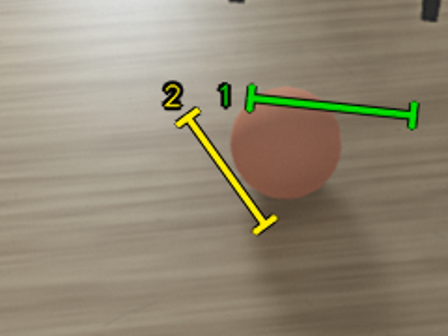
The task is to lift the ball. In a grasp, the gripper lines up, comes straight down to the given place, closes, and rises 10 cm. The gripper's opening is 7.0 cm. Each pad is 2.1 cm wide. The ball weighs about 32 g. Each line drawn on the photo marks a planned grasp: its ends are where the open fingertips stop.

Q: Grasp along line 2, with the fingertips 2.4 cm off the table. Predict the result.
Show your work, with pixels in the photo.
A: Open fingertips: (187, 117) and (264, 224)
Way in: clear.
The fingers overlap it by 1.3 cm from their tips.
They meet a corner or a slope.
That's too steep for friction to hold.
Answer: It slips out as the fingers close.
